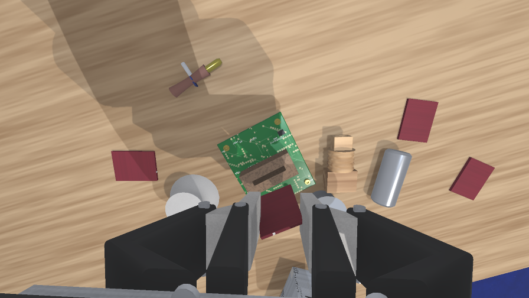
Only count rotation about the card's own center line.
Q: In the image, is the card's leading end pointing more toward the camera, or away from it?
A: away
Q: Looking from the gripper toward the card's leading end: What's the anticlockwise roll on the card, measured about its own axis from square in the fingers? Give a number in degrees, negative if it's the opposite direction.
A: 21
